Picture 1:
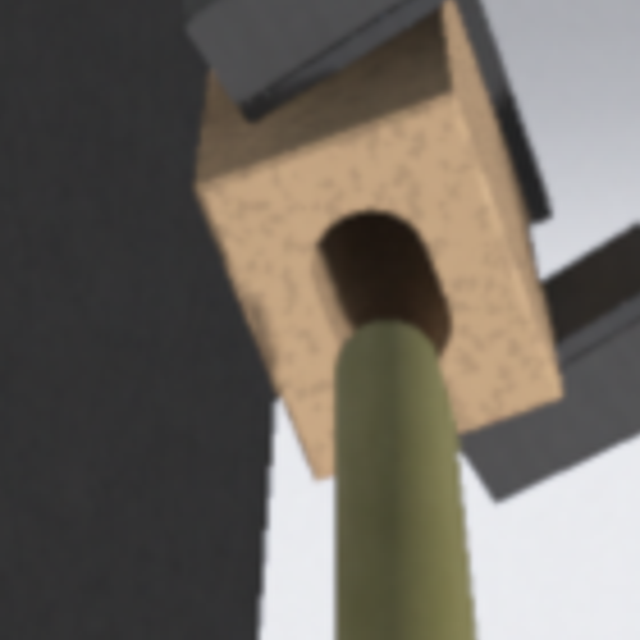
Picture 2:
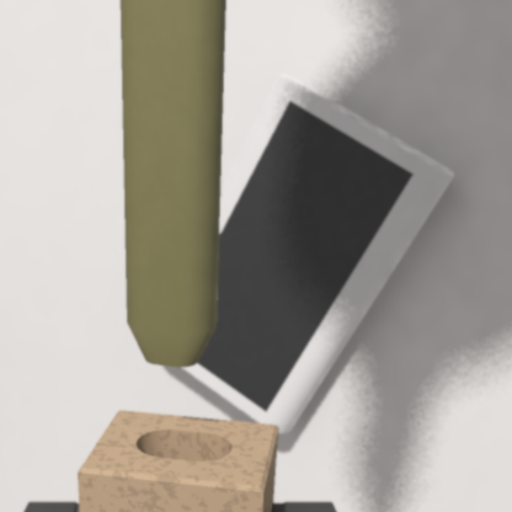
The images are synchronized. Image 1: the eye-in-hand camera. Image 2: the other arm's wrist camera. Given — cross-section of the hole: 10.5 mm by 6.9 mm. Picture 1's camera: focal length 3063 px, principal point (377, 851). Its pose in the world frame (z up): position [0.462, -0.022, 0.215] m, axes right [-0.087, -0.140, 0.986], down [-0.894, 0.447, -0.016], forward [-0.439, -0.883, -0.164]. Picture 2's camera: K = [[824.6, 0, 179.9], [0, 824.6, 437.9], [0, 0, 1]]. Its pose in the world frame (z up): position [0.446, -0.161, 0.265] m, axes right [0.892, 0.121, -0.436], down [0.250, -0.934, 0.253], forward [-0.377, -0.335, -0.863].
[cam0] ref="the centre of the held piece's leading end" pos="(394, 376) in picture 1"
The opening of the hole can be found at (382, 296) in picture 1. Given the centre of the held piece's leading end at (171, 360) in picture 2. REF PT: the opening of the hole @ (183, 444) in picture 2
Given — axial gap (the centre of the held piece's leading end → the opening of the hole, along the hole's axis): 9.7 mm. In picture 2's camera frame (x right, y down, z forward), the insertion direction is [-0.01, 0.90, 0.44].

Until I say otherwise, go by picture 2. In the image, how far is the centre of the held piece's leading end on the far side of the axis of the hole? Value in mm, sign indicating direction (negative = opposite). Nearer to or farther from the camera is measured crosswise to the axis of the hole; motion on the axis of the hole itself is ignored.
0.2
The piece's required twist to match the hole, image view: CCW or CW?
CCW
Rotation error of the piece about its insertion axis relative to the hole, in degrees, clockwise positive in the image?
+4
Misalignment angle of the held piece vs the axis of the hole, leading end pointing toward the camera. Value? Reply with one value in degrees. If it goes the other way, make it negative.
0
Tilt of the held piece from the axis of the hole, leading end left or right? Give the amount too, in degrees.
0°
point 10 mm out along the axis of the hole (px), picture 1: (385, 355)
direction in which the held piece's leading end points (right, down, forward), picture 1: [-0.01, -0.48, 0.87]
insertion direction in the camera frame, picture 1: [-0.01, -0.48, 0.87]
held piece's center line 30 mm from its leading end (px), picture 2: (172, 40)
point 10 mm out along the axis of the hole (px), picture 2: (184, 358)
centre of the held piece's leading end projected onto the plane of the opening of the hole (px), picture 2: (171, 443)
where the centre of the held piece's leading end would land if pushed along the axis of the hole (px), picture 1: (391, 318)
